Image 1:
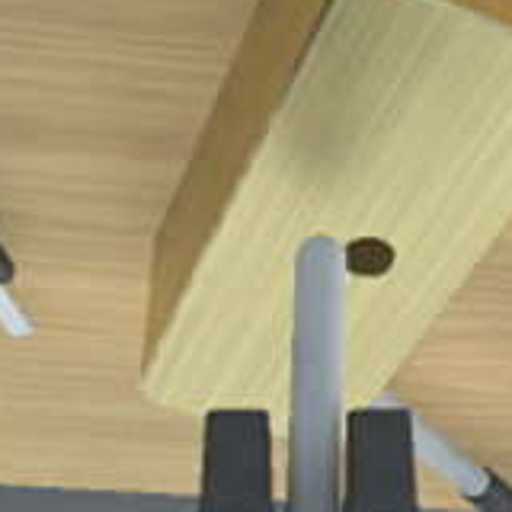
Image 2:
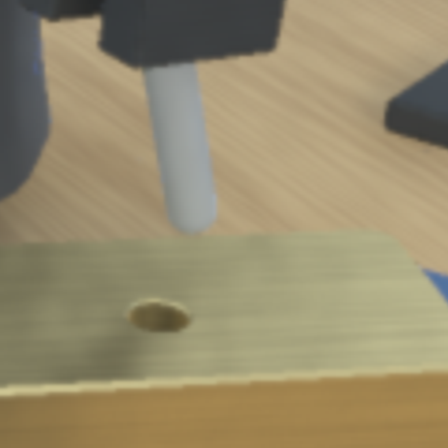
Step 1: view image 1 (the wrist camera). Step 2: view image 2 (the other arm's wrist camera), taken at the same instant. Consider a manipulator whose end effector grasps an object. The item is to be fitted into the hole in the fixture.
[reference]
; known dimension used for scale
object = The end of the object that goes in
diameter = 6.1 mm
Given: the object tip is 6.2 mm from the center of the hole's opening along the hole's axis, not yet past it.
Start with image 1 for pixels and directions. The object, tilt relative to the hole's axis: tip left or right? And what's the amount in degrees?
2° right
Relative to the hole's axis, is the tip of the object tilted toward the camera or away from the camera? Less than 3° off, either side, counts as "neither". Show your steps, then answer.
If it were straight, the object would be seen about 44° from end-on
It's seen about 59° from end-on
Its rear end leans 59 - 44 = 15° away from the camera, so its tip points toward the camera
So: Toward
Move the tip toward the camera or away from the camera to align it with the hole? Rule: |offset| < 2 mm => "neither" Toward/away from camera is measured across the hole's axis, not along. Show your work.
Image 1: tip at (321, 238), hole at (367, 258)
Image 2: tip at (195, 229), hole at (158, 315)
Let g be the gap along the axis, d the offset away from image 1's camera, and s the offset to the right in image 1
s ≈ -5.7 mm
In image 1 it looks -2.6 mm out along the axis: 0.7 g + 0.71 d + 0.02 s = -2.6
In image 2 it looks 10.8 mm out along the axis: 0.87 g - 0.34 d - 0.36 s = 10.8
Solving: g = 6.3 mm, d = -9.7 mm
So: Away
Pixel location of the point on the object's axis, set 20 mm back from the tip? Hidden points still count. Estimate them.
(316, 391)
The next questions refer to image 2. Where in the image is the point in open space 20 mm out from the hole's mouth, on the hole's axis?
(174, 160)
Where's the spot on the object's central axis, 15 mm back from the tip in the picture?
(178, 124)
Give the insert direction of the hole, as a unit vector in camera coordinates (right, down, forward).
[-0.04, 0.88, 0.48]
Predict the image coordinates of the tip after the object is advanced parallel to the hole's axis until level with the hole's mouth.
(190, 274)
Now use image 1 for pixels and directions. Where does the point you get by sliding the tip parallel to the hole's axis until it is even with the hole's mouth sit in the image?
(320, 202)
